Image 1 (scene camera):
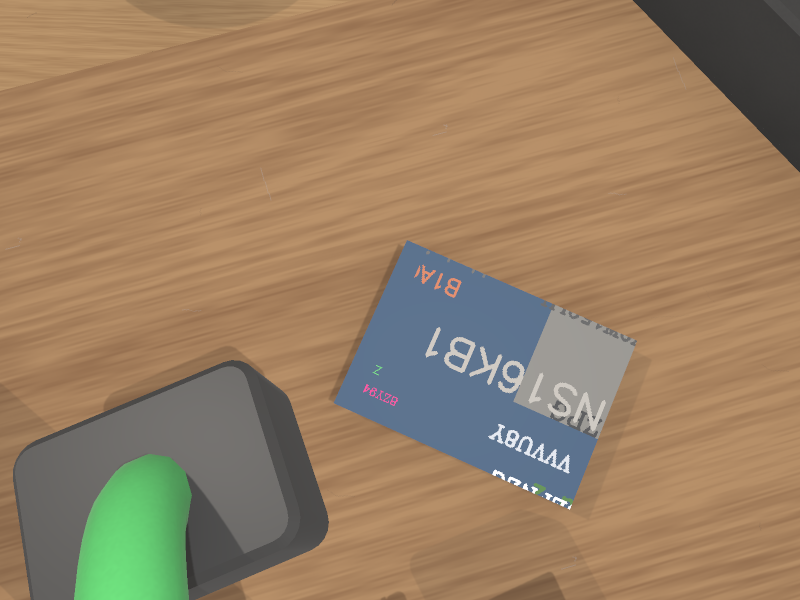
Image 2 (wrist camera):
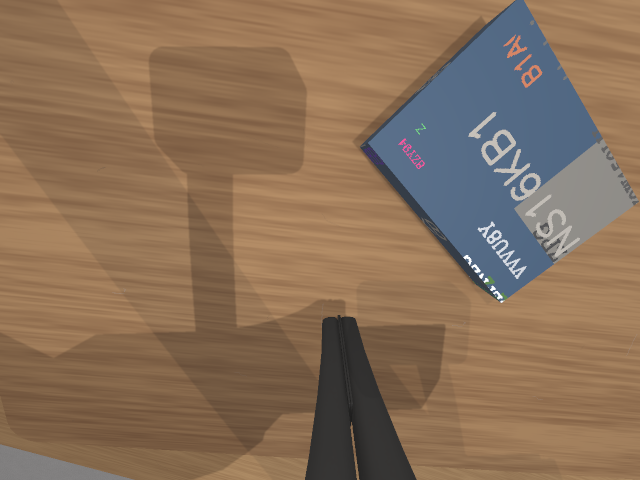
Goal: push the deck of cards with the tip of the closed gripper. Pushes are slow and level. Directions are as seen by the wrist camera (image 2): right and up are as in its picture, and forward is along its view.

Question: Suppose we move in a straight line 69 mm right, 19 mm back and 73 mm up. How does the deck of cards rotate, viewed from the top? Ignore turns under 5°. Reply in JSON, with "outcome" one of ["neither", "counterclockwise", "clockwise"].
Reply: {"outcome": "neither"}
